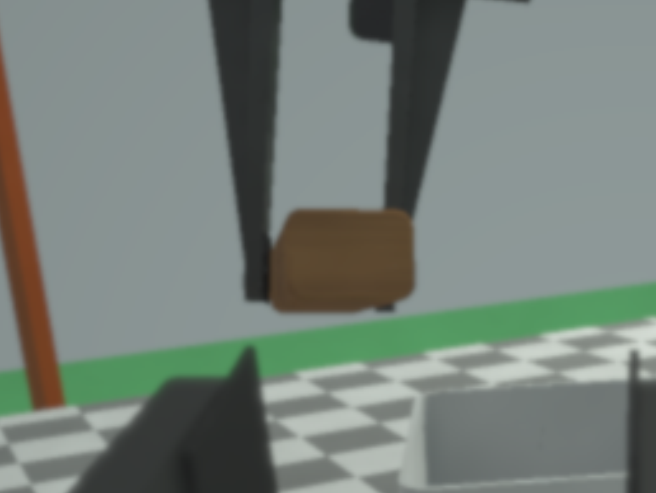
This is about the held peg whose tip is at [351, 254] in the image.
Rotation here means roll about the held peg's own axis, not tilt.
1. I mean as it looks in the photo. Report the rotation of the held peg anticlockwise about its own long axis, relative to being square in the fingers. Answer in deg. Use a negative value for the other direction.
5
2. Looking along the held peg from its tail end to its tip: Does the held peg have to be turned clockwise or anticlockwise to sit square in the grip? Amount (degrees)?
Anticlockwise, 5 degrees
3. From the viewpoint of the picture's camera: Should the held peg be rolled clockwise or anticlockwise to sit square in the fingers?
Clockwise
